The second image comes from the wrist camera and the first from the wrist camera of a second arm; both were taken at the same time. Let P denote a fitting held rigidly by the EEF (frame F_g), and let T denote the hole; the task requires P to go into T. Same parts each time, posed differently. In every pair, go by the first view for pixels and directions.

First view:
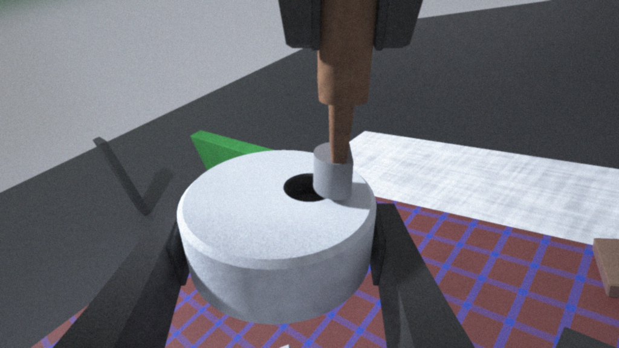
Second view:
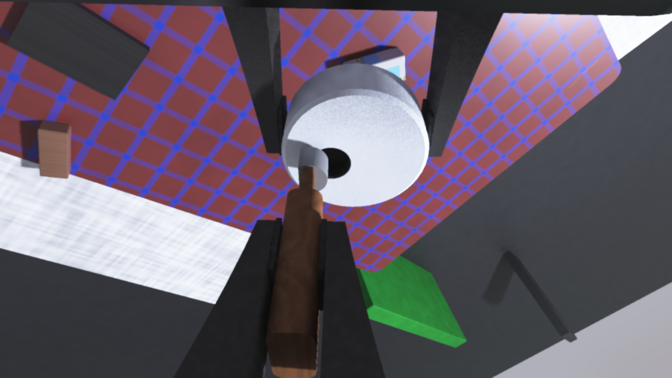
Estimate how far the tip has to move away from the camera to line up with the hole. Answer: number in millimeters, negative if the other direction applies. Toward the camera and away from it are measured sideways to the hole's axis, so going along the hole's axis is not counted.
+2

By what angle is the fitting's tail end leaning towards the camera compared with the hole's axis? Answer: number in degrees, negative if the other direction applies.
0.0

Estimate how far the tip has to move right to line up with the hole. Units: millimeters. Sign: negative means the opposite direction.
-6

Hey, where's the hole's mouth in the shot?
[309, 186]

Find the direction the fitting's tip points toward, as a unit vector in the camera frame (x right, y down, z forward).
[0.00, 0.85, 0.52]

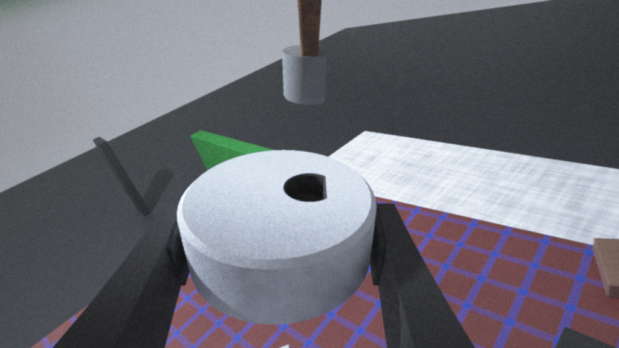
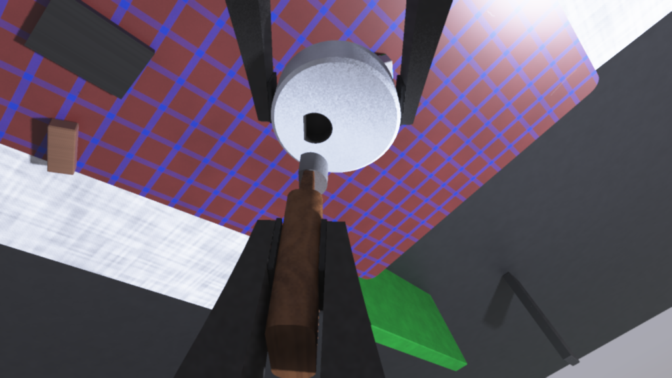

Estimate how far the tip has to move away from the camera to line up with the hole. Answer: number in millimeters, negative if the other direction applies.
0

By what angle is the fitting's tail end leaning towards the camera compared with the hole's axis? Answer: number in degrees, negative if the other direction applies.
0.0

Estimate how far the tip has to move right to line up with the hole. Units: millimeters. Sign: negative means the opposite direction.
0

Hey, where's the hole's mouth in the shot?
[309, 186]

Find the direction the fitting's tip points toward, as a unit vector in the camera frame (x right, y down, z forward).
[0.00, 0.85, 0.52]

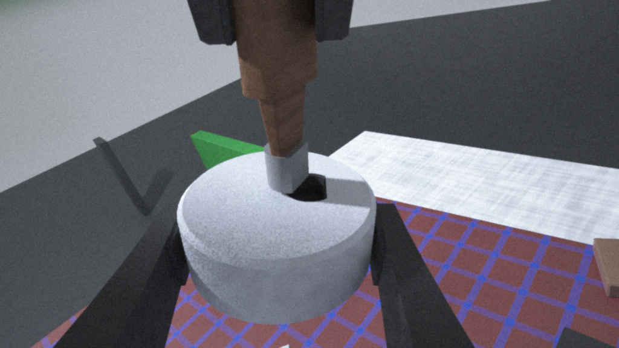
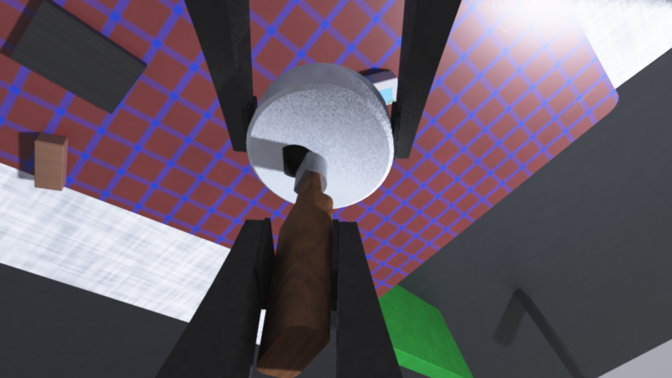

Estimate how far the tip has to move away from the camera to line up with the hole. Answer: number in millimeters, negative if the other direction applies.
-1

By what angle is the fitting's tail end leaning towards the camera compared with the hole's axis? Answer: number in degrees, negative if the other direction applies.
-1.3

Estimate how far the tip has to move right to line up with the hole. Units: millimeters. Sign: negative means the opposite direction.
+4

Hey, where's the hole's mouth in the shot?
[309, 186]

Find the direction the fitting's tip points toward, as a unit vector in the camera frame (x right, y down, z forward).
[0.04, 0.86, 0.50]

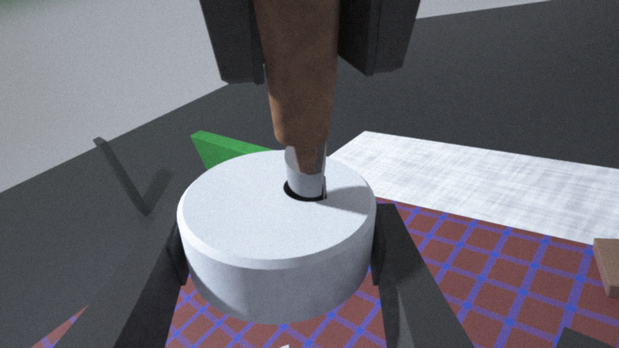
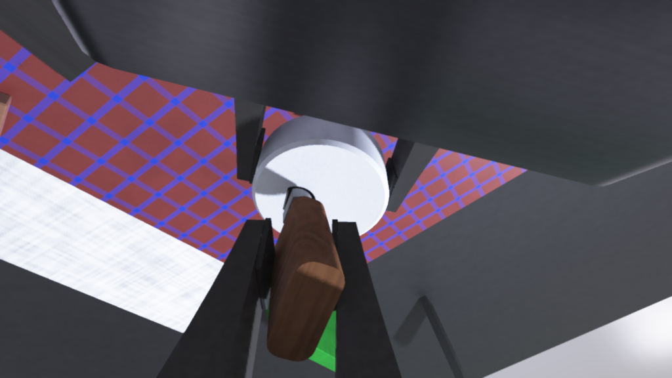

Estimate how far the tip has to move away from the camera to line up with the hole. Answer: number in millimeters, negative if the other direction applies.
+2

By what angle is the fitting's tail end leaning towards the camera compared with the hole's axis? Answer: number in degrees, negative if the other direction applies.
+23.9

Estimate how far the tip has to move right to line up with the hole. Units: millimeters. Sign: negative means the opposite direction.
0

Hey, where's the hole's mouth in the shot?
[309, 186]

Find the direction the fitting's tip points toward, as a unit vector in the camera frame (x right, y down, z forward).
[0.03, 0.57, 0.82]

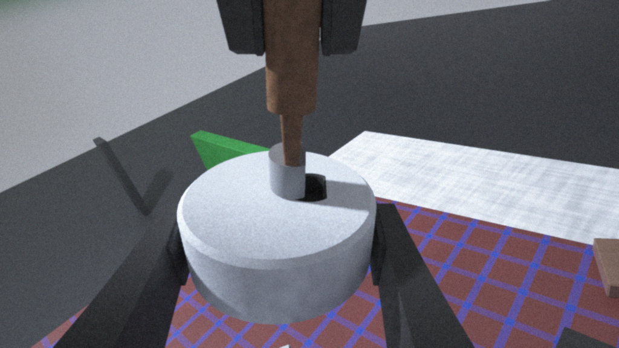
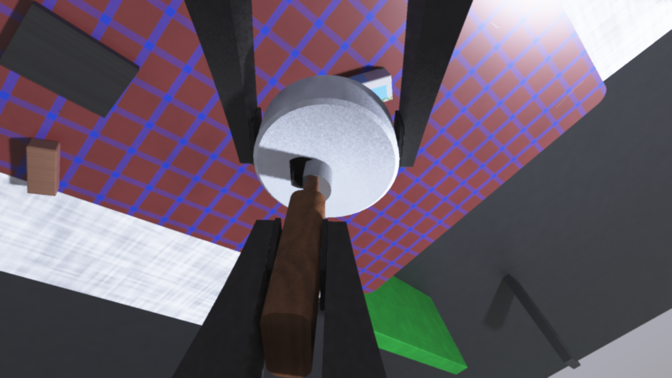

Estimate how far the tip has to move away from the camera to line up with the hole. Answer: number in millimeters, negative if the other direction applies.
0

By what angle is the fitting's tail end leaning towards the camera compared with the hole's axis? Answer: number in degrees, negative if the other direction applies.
+5.1

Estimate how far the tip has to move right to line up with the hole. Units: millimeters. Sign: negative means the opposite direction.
+4

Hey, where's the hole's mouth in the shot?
[309, 186]

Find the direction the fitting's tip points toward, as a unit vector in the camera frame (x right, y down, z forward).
[-0.04, 0.81, 0.59]

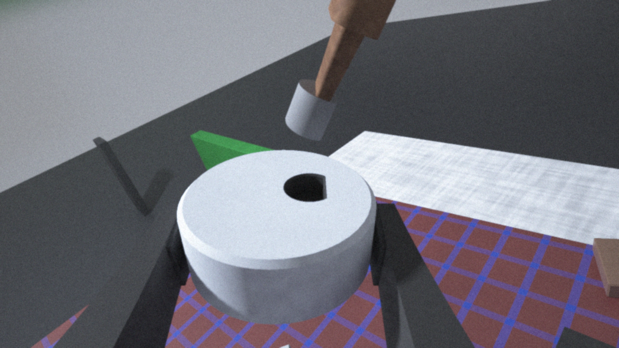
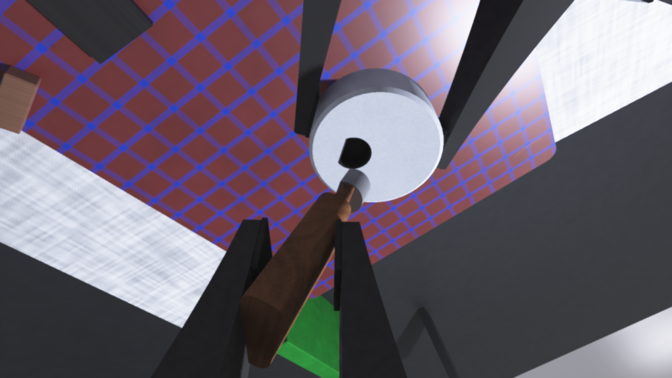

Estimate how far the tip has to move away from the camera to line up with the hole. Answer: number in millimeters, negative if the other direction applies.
-2

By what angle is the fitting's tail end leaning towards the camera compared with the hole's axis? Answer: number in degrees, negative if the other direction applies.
+1.1

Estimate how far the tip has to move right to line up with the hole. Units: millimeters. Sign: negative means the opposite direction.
0

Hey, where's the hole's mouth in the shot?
[309, 186]

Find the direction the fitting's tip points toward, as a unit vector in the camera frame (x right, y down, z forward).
[-0.36, 0.79, 0.50]
